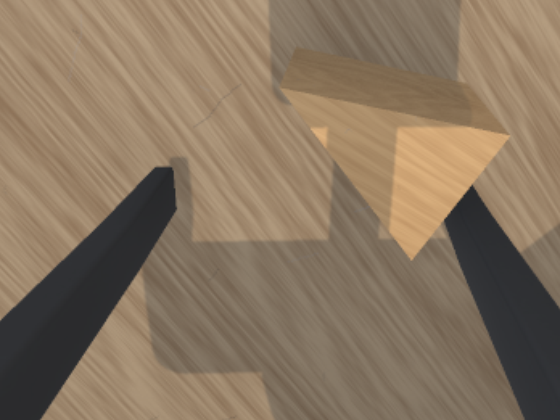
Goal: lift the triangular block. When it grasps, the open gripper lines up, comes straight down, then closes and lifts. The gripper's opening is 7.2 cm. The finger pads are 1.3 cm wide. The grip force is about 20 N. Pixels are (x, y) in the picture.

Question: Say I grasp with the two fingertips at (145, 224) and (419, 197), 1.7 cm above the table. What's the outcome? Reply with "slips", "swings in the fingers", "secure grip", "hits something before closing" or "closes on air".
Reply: hits something before closing
